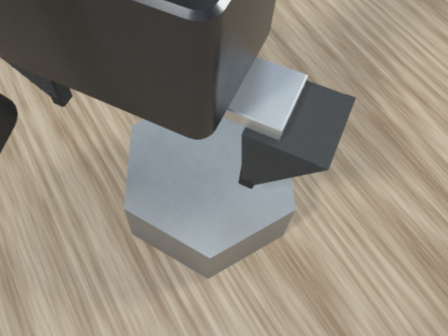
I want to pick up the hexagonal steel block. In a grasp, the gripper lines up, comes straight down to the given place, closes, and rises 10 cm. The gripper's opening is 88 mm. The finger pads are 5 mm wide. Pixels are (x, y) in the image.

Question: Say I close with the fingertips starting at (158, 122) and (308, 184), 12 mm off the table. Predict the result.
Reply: It slips out of the fingers as they lift.
